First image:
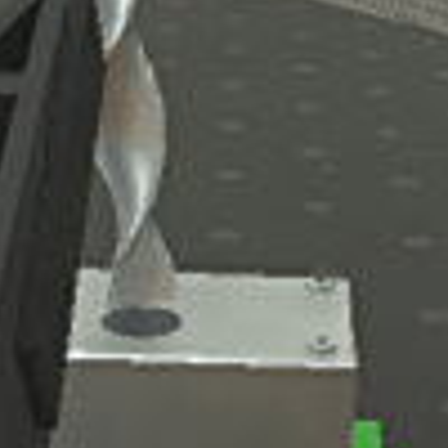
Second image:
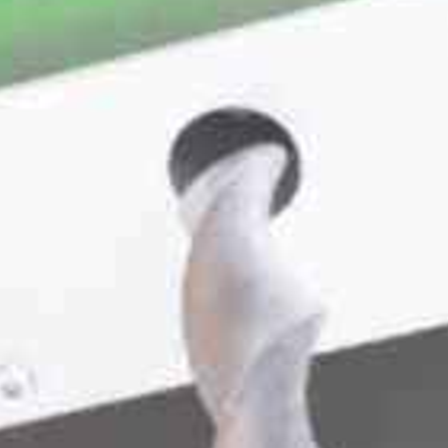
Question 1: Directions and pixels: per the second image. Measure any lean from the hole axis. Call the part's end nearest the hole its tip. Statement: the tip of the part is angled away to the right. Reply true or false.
false
